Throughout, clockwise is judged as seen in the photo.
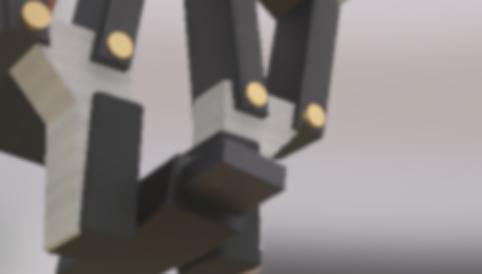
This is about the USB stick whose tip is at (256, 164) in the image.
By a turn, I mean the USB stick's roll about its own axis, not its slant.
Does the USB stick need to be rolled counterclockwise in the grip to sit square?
yes

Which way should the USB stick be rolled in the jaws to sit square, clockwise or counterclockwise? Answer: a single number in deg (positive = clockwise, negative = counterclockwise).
-9
